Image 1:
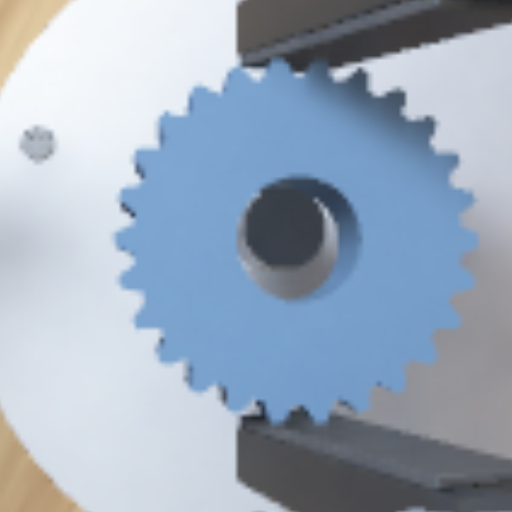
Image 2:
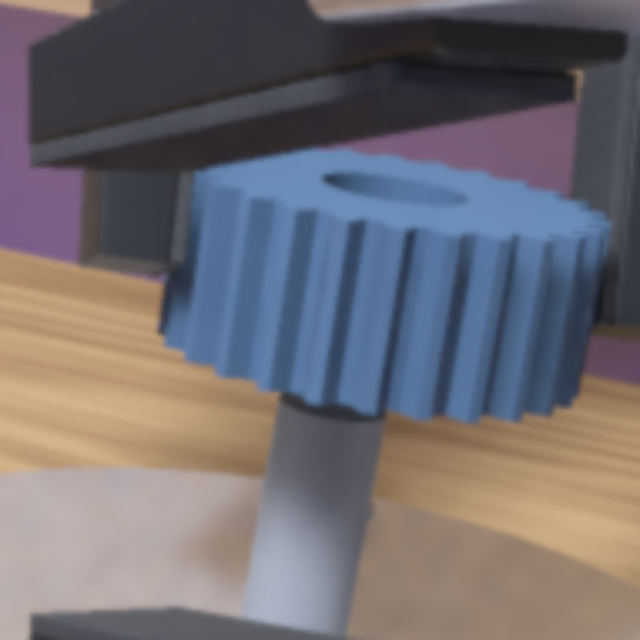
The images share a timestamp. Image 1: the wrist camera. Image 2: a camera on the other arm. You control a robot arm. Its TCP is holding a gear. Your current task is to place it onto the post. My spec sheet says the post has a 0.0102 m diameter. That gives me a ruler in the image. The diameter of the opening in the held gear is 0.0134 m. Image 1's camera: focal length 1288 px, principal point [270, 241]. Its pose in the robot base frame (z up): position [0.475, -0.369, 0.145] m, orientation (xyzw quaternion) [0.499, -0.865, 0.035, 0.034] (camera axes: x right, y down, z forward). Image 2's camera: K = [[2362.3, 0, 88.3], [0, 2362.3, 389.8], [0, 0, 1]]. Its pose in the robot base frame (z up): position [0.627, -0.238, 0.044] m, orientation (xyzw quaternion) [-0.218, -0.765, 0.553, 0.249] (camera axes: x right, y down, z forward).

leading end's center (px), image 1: [283, 244]
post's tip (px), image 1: [284, 227]
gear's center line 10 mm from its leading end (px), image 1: [292, 241]
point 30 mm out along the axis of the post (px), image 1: [316, 216]
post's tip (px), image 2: [332, 405]
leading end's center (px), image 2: [366, 358]
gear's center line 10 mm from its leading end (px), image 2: [383, 253]
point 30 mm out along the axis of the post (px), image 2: [388, 87]
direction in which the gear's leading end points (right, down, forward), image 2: [-0.13, 0.96, 0.26]
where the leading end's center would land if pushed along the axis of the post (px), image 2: [357, 409]
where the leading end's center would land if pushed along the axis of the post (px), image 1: [278, 245]
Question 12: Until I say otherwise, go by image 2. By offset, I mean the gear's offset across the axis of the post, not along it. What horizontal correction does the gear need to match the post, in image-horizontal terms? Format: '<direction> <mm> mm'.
left 2.3 mm
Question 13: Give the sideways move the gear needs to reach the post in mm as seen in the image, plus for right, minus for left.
-2.3 mm
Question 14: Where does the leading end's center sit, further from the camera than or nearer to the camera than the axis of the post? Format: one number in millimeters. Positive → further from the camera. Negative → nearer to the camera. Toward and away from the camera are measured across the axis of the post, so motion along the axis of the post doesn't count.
-0.1
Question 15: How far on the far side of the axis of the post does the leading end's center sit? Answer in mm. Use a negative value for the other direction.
-0.1
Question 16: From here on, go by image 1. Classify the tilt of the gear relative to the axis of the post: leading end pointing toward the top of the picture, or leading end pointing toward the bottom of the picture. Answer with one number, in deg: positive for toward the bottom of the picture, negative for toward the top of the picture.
+0.7
